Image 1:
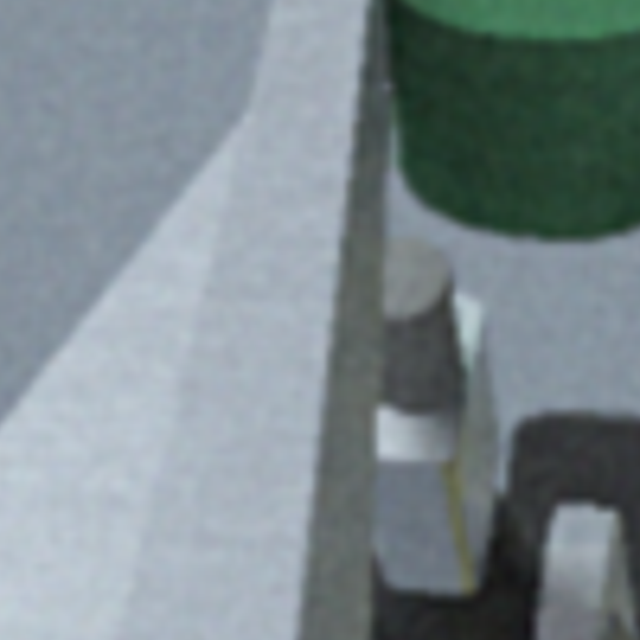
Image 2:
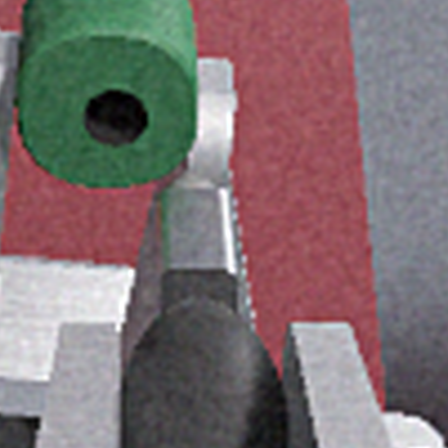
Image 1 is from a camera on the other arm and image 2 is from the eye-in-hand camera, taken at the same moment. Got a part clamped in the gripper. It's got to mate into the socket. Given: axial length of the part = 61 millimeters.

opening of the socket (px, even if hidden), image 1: (539, 149)
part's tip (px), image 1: (399, 275)
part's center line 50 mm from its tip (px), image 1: (466, 631)
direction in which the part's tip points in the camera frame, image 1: [-0.07, -0.66, -0.75]
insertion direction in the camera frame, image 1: [-0.02, -0.80, -0.60]
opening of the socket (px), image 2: (115, 118)
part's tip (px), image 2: (190, 202)
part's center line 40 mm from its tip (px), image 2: (200, 389)
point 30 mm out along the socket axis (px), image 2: (116, 294)
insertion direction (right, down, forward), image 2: [-0.03, -0.73, 0.68]
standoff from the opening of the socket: 5.4 mm
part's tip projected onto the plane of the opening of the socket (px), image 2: (188, 174)
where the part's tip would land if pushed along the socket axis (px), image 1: (394, 212)

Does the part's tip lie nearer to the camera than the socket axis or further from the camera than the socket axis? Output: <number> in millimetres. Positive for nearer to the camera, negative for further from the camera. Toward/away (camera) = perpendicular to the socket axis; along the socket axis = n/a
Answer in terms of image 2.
-7.6

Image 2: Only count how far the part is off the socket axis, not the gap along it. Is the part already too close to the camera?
No

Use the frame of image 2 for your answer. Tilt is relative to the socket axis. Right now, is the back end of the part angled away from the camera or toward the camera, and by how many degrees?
Toward the camera, 12 degrees
